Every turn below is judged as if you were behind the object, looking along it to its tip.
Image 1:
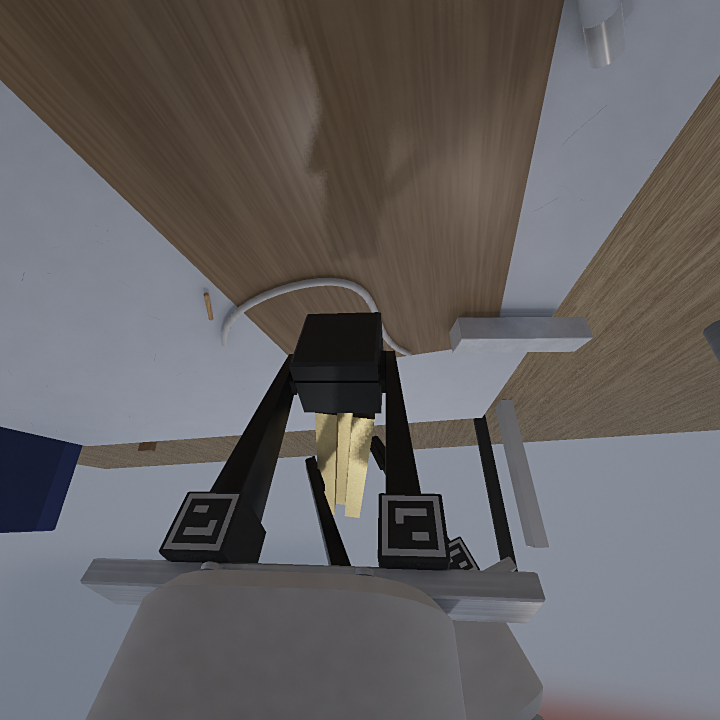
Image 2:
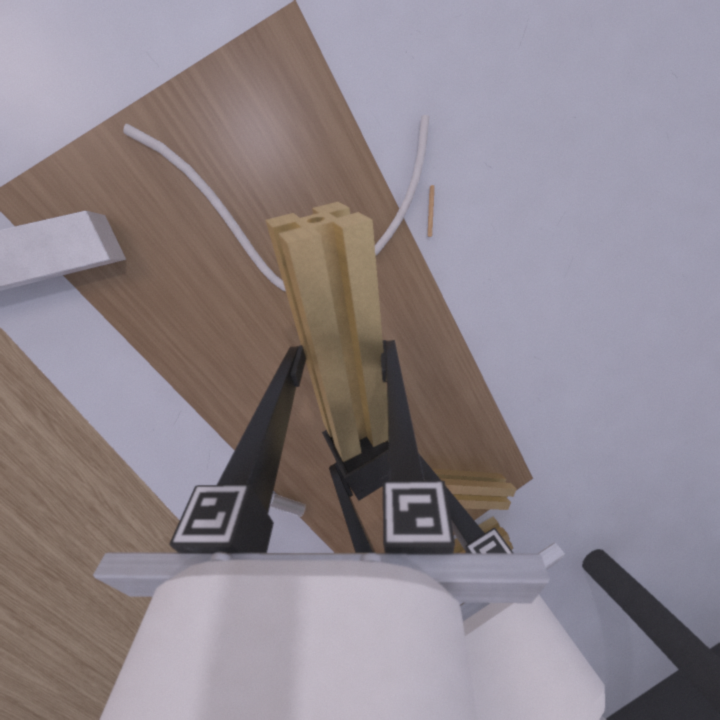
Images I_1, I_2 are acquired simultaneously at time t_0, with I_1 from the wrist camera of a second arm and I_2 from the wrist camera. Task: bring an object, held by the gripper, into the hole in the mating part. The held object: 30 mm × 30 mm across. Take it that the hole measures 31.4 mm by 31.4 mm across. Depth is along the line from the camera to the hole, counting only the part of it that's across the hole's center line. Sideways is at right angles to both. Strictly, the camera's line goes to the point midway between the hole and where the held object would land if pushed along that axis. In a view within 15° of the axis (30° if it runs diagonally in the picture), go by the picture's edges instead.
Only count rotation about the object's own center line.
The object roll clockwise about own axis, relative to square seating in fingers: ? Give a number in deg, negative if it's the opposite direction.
-28
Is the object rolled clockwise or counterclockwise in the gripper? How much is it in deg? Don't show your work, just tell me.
28 degrees counterclockwise
